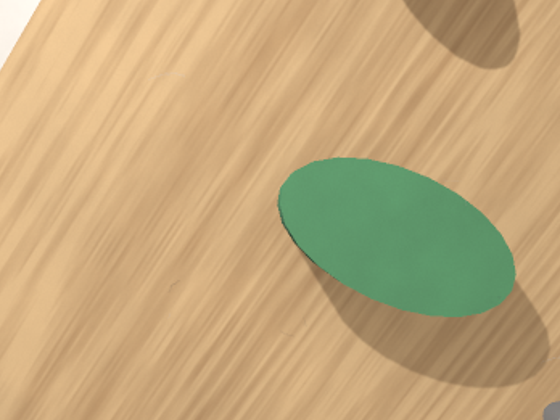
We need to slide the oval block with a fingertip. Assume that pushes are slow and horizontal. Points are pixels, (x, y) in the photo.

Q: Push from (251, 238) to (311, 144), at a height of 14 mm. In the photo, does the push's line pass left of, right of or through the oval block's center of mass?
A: Left of it

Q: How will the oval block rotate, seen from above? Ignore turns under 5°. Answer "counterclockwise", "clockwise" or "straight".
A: clockwise
